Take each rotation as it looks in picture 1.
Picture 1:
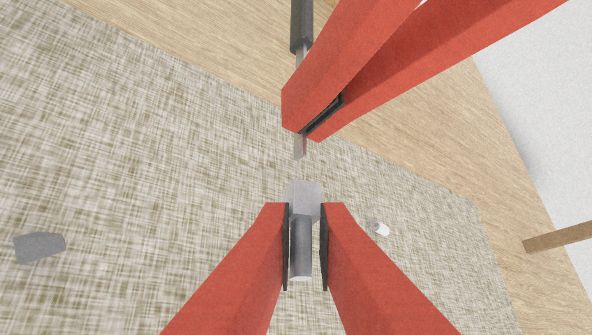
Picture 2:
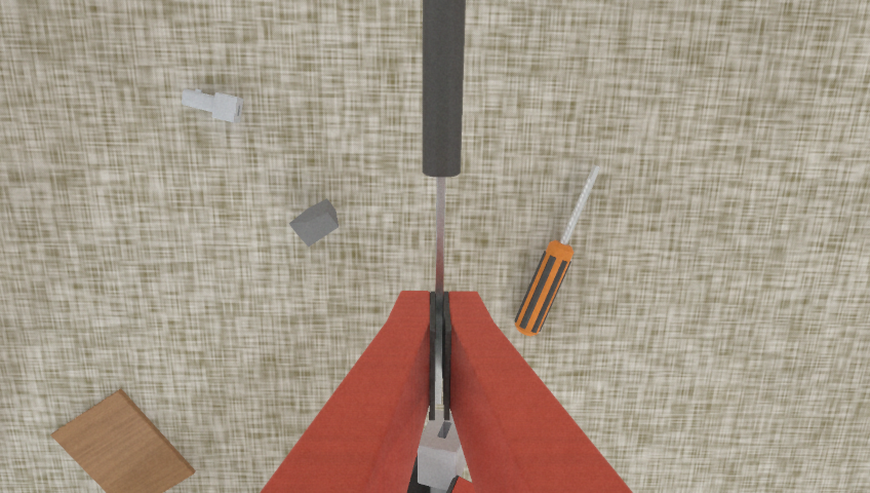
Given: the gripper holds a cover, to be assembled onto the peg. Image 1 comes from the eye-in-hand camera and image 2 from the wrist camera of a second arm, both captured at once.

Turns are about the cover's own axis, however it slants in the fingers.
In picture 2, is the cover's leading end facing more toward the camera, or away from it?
toward
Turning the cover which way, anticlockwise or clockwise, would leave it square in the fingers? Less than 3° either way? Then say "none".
anticlockwise
